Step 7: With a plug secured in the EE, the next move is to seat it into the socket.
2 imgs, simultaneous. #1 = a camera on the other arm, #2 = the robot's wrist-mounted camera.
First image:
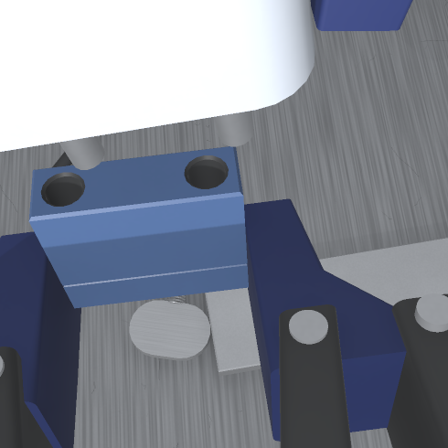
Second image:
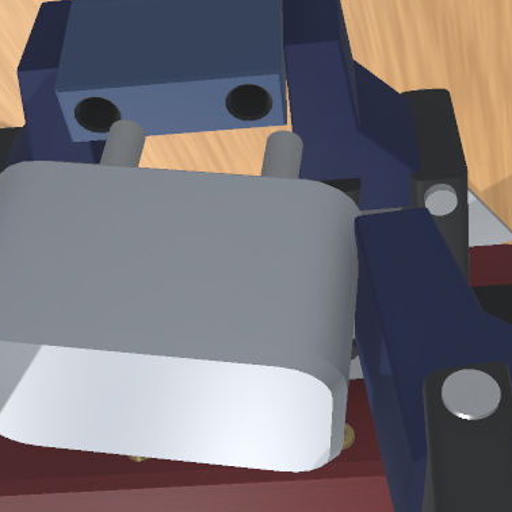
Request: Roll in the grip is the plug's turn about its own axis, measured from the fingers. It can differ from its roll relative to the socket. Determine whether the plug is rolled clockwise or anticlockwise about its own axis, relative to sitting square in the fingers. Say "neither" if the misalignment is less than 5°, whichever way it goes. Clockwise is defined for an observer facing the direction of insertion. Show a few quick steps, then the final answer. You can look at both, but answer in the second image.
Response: Across its tip, its midline runs from (112, 129) to (302, 141)
Square in the fingers, that would run from (112, 131) to (302, 139)
So it's rolled about 2° clockwise
So: neither
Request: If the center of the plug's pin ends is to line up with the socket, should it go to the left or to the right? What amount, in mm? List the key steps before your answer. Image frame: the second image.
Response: Tip at (206, 135), socket at (172, 109)
Gap along the axis ≈ 5.5 mm
Pushed straight in, it lands at (207, 105)
Its miss has a component of 34.8 px to the right
Scale that way ≈ 8.11 px/mm
Offset = 34.8 / 8.11 = 4.3 mm
So: Left, 4.3 mm
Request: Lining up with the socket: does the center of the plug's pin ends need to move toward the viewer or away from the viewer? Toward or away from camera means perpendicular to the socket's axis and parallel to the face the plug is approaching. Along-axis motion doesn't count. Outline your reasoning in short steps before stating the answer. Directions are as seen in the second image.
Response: The second image: tip at (206, 135), socket at (172, 109)
The first image: tip at (162, 146), socket at (134, 180)
Let g be the gap along the axis, d the offset away from the second image's camera, and s the offset to the right in the second image
s ≈ 4.3 mm
In the second image it looks 2.7 mm out along the axis: 0.65 g + 0.76 d - 0.02 s = 2.7
In the first image it looks 3.2 mm out along the axis: 0.66 g - 0.69 d - 0.28 s = 3.2
Solving: g = 5.5 mm, d = -1.1 mm
So: Away
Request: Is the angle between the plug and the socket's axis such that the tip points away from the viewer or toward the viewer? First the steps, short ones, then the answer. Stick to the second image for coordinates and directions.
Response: If it were straight, the plug would be seen about 42° from end-on
It's seen about 46° from end-on
Its tail end leans 46 - 42 = 4° away from the viewer, so its tip points toward the viewer
So: Toward
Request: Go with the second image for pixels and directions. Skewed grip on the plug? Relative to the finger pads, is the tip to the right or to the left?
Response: Right
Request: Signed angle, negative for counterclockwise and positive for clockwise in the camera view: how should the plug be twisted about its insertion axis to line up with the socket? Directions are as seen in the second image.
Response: -4°
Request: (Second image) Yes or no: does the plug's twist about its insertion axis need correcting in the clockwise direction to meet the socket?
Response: No
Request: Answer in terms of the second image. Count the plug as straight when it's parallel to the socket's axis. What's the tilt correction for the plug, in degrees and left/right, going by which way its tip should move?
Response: 7° left
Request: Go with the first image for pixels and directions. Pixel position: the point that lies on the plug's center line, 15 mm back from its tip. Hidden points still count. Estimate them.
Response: (123, 57)
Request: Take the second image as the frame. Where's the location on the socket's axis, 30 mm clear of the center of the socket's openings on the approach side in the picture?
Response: (157, 297)
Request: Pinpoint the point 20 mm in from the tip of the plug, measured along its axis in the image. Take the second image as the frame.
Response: (177, 267)
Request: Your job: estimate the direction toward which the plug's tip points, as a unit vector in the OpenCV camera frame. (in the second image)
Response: [0.13, -0.82, 0.55]
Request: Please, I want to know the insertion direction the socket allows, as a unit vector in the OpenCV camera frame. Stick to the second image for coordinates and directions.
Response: [0.01, -0.79, 0.61]
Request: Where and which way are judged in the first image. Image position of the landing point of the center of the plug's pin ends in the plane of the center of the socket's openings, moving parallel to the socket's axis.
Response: (167, 175)
